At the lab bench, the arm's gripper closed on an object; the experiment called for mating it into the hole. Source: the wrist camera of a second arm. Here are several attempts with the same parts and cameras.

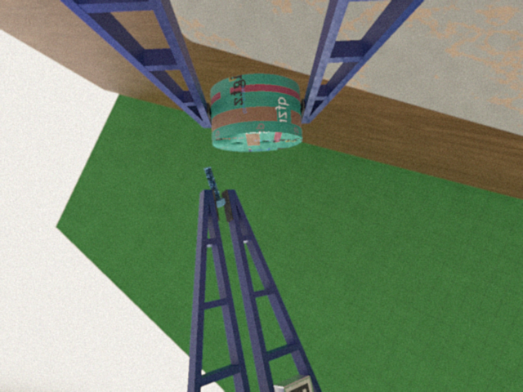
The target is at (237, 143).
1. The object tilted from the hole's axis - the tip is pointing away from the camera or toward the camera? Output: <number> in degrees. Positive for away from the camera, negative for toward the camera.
-16
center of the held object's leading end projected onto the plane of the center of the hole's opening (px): (206, 148)

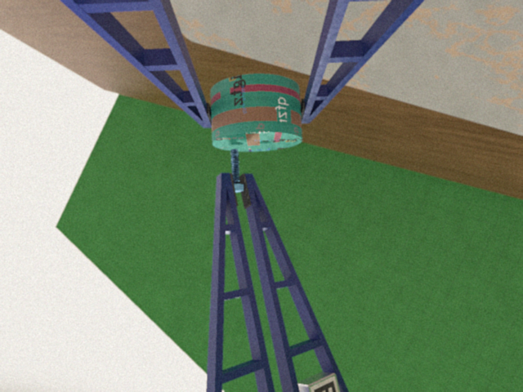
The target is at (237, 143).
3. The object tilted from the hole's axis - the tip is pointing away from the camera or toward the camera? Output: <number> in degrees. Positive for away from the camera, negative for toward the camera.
4
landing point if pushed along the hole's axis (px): (234, 145)

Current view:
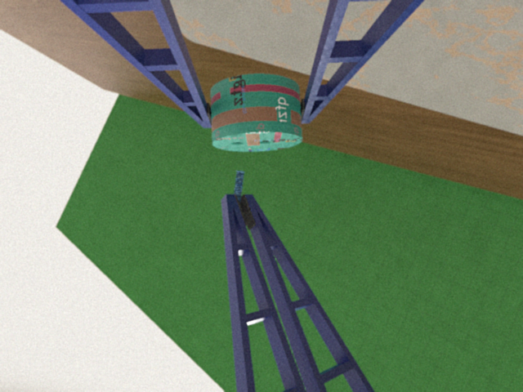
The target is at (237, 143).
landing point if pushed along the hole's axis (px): (239, 141)

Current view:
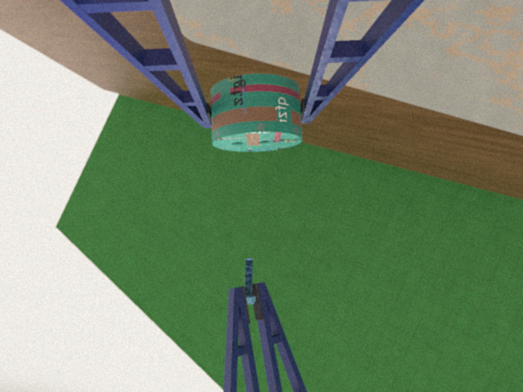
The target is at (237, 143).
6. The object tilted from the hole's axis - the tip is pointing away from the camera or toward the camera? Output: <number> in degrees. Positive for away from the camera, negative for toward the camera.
0
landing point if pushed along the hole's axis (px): (244, 143)

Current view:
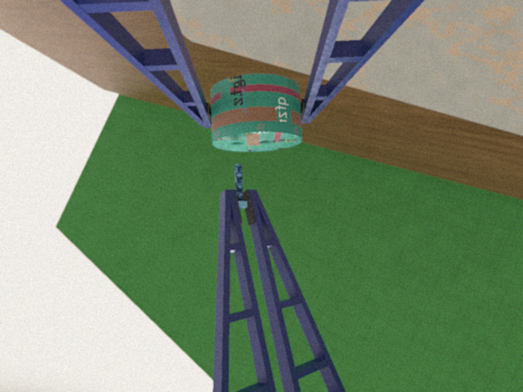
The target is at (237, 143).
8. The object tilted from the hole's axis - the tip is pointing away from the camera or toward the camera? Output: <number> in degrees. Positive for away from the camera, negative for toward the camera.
0
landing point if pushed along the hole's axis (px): (237, 143)

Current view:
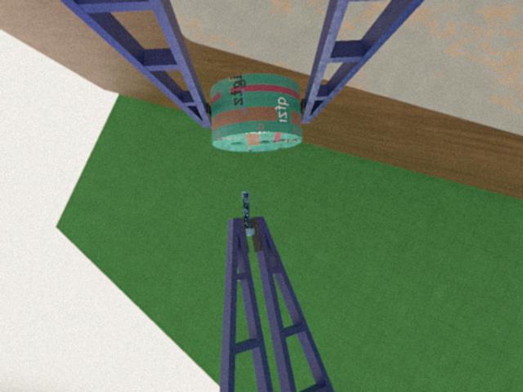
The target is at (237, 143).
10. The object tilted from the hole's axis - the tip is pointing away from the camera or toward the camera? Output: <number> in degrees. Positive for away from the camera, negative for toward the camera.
0
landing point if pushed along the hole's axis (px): (243, 144)

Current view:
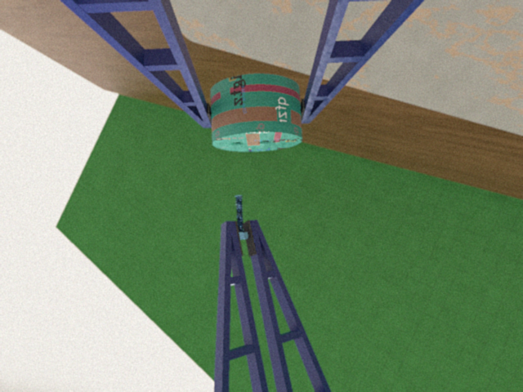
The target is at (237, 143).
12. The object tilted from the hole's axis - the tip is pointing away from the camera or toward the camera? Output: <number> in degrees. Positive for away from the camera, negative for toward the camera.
0
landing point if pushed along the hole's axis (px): (236, 143)

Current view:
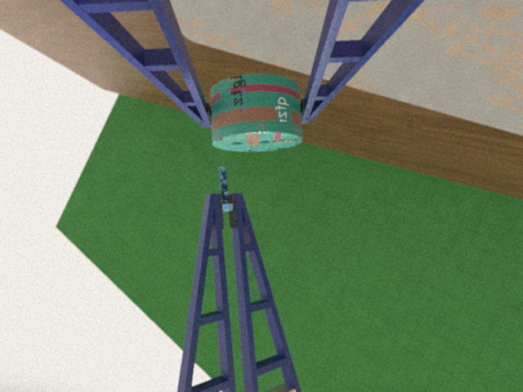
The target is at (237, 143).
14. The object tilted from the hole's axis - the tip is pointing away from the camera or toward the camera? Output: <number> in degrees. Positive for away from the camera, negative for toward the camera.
1
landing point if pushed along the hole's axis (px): (221, 144)
